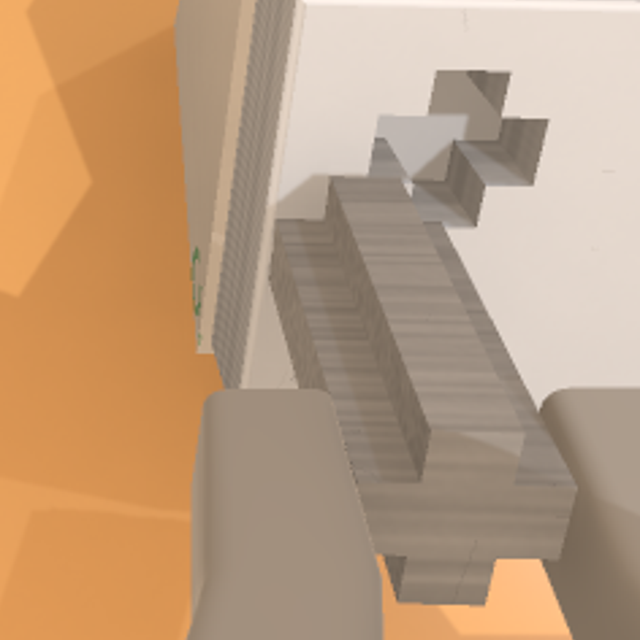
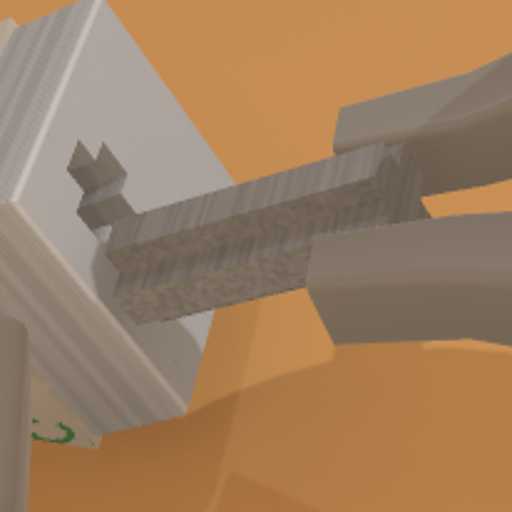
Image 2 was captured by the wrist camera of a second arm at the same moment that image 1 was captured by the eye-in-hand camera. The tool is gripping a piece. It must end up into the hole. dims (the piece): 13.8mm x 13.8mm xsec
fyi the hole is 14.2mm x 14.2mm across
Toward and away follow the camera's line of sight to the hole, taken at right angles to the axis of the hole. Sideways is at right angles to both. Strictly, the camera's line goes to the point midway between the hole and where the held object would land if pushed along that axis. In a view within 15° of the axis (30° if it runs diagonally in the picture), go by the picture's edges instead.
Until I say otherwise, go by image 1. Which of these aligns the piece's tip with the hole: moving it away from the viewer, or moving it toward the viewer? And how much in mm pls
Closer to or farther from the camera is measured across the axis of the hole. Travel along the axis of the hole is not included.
2 mm toward

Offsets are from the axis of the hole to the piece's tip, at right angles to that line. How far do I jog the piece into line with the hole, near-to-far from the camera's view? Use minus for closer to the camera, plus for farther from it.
-2 mm

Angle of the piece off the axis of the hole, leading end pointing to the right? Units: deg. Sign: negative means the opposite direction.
2

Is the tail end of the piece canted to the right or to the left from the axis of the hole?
Left

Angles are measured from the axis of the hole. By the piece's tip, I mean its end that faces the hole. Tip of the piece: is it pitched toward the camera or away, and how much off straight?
Away, 2°

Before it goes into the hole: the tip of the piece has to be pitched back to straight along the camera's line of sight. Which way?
Toward the lens
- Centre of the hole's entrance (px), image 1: (456, 151)
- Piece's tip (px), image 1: (353, 251)
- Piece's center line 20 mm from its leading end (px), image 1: (401, 372)
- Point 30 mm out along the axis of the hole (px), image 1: (579, 327)
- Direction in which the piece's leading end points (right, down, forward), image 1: [0.05, -0.53, 0.85]
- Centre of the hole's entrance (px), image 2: (102, 192)
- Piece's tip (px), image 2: (138, 271)
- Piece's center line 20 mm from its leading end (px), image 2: (269, 236)
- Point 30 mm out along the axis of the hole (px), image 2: (301, 124)
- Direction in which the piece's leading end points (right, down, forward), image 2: [-0.80, 0.20, 0.57]
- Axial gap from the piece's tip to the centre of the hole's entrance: 2 mm
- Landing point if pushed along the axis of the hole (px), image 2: (122, 276)
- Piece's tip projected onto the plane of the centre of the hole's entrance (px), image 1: (347, 238)

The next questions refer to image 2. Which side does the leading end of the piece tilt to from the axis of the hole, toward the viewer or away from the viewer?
Away

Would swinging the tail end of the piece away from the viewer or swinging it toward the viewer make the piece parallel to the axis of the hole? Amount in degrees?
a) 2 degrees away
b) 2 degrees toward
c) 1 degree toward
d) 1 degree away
a
